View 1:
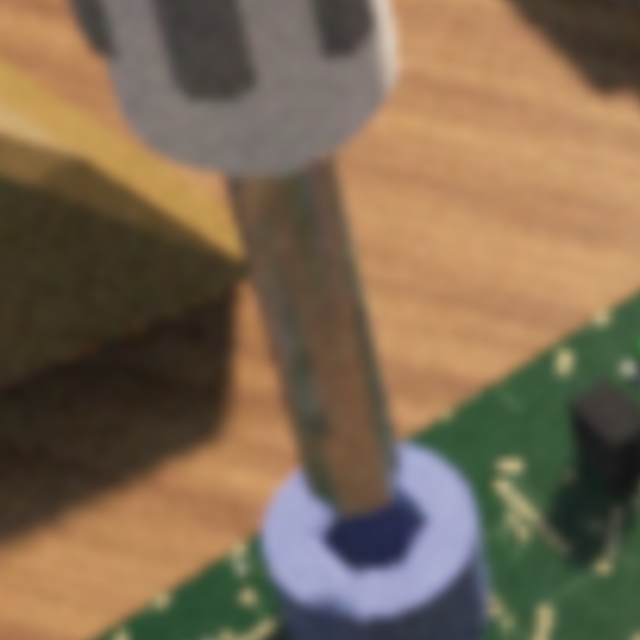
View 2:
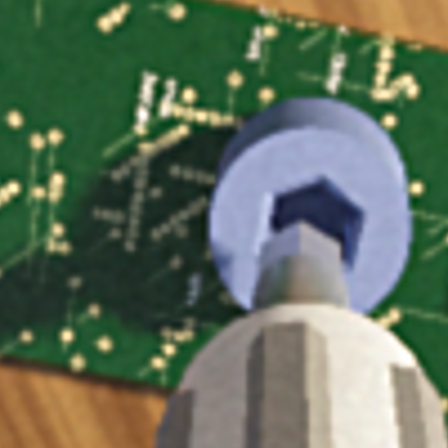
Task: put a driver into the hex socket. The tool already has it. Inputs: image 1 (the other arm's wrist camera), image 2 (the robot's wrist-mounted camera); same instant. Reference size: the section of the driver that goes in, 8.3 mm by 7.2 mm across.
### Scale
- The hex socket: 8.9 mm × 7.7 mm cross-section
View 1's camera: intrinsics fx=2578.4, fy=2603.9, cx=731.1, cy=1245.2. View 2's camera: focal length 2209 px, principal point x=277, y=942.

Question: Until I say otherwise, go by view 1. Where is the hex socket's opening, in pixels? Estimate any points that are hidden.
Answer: x=369, y=528

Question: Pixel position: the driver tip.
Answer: x=356, y=482

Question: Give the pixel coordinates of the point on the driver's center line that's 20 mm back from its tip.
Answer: x=312, y=303

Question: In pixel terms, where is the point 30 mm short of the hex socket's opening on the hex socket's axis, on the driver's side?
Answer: x=305, y=268

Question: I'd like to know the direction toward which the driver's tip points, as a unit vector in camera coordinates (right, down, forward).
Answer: [0.03, 0.41, 0.91]

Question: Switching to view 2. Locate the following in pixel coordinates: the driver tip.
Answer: x=299, y=266

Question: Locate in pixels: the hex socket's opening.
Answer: x=309, y=231

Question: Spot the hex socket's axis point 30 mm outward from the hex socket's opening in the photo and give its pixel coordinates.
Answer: x=308, y=343

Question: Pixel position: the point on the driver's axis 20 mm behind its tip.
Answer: x=300, y=339

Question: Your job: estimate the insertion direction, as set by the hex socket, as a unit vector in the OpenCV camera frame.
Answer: [0.02, -0.57, 0.82]

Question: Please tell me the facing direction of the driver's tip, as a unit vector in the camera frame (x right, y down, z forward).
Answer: [0.00, -0.55, 0.83]

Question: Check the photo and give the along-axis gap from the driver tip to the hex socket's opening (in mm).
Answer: 7.4

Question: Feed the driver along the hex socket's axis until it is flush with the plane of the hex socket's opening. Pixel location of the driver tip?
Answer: x=299, y=241

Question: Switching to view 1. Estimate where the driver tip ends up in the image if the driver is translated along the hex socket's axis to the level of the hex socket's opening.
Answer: x=370, y=540

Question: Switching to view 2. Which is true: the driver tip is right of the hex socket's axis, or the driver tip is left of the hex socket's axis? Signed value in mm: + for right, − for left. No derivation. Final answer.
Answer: -0.9

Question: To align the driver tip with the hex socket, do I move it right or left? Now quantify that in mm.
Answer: 0.9 mm right

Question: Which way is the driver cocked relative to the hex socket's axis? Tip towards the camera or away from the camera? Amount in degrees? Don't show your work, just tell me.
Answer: 1° away

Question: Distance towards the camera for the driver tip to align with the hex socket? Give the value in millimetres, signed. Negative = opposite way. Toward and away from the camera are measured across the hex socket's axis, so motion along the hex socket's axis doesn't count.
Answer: +0.9

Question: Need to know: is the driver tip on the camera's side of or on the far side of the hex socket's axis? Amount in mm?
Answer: 0.9 mm to the far side

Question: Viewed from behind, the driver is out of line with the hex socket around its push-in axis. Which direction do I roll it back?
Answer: Clockwise

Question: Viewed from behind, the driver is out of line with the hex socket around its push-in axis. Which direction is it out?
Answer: Counterclockwise
